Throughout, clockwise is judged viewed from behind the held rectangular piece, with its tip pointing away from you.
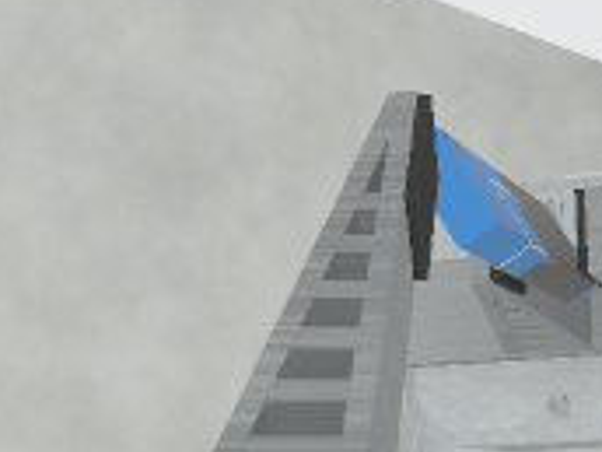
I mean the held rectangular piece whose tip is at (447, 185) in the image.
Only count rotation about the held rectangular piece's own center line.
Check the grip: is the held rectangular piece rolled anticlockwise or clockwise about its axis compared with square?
Clockwise
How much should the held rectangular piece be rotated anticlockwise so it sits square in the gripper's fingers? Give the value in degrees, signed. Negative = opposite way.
+30
